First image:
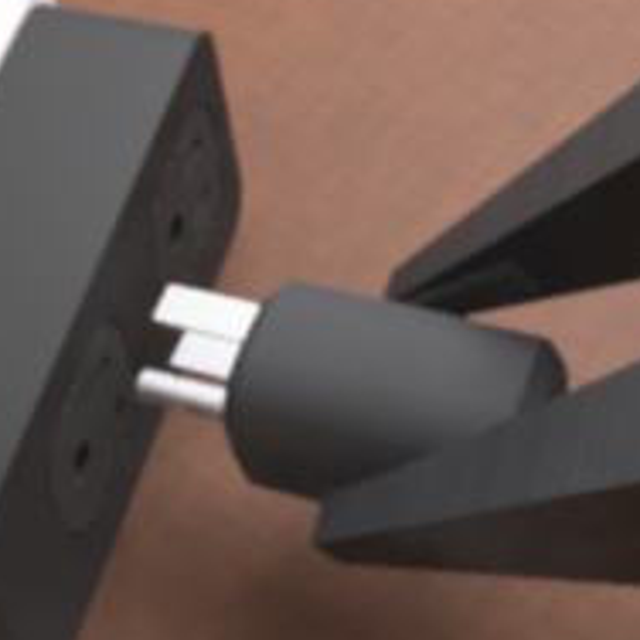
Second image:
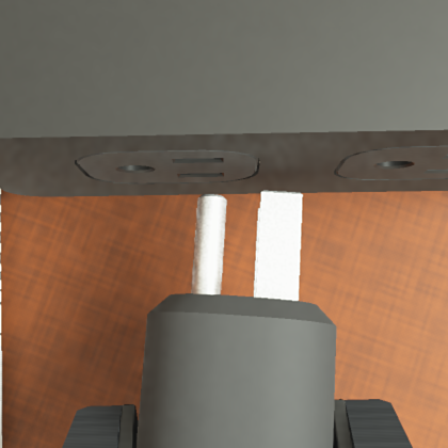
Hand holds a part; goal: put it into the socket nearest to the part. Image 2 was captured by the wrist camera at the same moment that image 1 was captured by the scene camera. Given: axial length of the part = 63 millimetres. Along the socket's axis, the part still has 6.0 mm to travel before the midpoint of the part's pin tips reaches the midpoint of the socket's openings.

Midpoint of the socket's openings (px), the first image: [95, 429]
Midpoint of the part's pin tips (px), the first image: [156, 353]
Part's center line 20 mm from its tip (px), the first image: [275, 383]
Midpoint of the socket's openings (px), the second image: [169, 168]
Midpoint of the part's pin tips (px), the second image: [247, 198]
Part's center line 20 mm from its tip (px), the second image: [240, 321]
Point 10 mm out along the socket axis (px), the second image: [169, 226]
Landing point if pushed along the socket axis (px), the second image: [247, 163]
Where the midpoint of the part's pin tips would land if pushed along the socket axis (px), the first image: [120, 345]
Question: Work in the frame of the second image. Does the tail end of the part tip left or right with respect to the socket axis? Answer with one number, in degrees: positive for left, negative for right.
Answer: +4
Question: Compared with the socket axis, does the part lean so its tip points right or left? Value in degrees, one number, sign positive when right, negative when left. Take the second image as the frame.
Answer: +4
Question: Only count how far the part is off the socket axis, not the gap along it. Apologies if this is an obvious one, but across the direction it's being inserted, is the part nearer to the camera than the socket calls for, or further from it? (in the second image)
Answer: nearer
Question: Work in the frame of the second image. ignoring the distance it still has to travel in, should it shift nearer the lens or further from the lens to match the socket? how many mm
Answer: further from the lens, 4.0 mm
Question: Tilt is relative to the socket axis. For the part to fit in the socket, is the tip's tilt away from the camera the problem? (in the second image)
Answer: Yes
